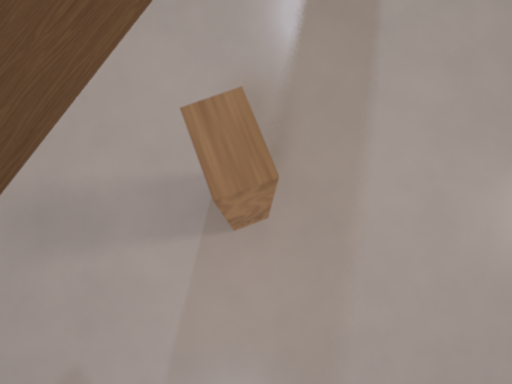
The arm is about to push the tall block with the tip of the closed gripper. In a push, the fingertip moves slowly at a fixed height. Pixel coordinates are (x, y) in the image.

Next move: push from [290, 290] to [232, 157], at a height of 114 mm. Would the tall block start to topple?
Yes
